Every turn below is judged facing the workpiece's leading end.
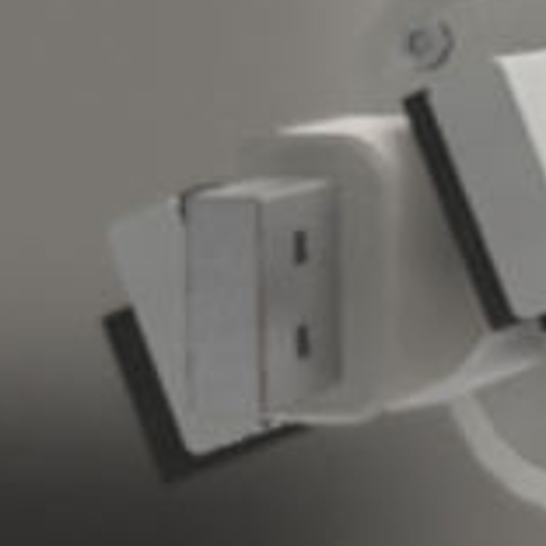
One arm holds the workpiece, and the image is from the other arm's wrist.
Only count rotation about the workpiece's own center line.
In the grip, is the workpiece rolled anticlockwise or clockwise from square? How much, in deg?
22° clockwise
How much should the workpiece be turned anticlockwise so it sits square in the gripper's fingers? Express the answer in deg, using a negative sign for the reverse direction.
22
